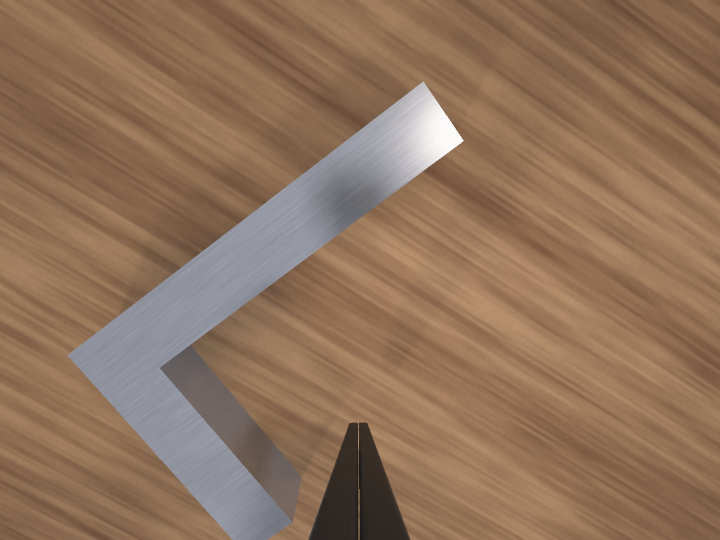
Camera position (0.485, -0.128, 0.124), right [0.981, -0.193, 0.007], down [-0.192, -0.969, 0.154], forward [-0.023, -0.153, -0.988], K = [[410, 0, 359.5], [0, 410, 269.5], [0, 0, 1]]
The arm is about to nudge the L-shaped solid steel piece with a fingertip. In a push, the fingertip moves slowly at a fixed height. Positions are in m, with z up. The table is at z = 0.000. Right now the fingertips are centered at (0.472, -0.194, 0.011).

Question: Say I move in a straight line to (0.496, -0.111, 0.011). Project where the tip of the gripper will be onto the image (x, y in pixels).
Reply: (385, 136)

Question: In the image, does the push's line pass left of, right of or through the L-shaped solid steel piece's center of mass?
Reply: Right of it

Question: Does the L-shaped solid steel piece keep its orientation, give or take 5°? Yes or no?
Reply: No
